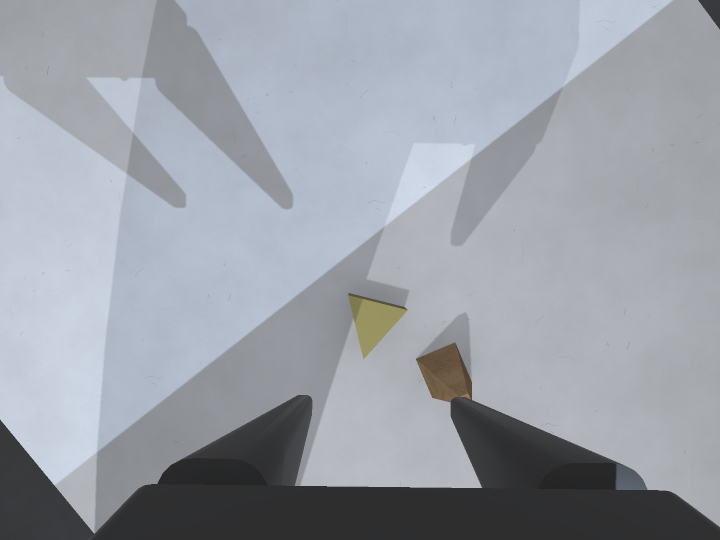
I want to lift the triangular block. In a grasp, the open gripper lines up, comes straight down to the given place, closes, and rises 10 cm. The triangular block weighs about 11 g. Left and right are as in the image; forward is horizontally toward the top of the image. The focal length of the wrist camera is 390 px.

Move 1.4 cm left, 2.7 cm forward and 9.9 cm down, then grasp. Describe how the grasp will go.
A finger hits the triangular block on the way in.
